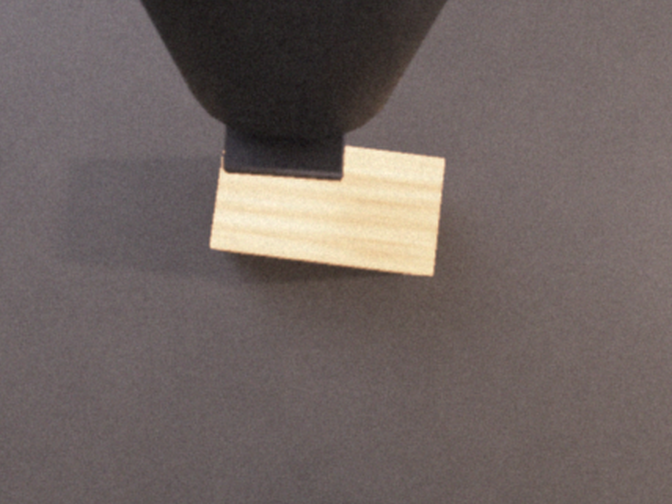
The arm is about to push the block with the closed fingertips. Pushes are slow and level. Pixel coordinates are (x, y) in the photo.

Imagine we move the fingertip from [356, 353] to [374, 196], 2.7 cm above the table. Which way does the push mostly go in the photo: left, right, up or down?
up

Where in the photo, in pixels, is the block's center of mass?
[324, 209]

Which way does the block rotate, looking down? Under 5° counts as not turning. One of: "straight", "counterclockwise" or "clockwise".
counterclockwise
